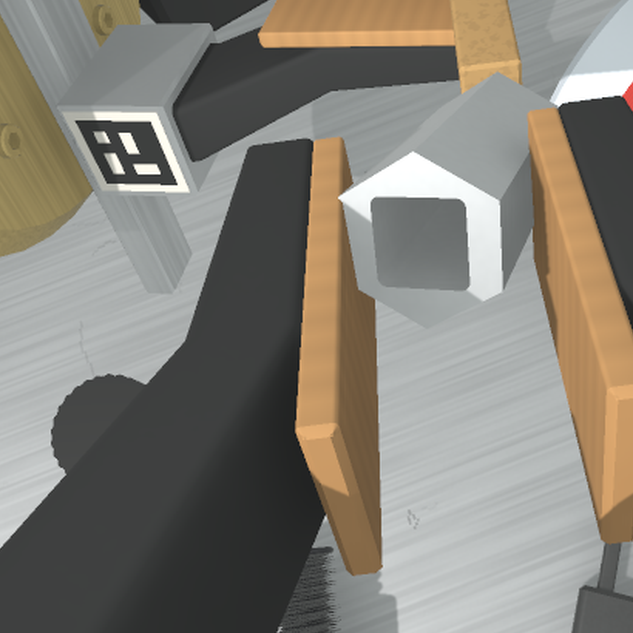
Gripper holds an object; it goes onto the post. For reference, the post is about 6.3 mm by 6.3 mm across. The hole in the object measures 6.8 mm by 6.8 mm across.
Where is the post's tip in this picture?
[492, 91]

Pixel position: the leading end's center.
[500, 138]

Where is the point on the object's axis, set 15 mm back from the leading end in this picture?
[464, 185]

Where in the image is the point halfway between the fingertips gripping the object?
[444, 200]

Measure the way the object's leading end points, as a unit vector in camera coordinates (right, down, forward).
[0.26, -0.41, 0.87]

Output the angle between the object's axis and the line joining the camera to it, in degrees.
19

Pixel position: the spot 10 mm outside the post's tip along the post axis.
[502, 150]

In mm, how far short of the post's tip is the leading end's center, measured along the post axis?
8.0 mm

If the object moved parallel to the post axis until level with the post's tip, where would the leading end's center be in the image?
[492, 92]

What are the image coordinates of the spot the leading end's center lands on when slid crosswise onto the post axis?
[500, 138]

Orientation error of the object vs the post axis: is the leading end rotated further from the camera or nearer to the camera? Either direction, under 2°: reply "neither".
further

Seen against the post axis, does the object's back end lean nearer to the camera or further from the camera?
nearer

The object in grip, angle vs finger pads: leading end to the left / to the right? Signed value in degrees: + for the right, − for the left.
17

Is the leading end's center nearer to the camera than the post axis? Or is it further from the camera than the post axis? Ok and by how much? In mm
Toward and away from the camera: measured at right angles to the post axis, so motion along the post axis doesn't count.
0.1 mm further

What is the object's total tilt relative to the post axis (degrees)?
28
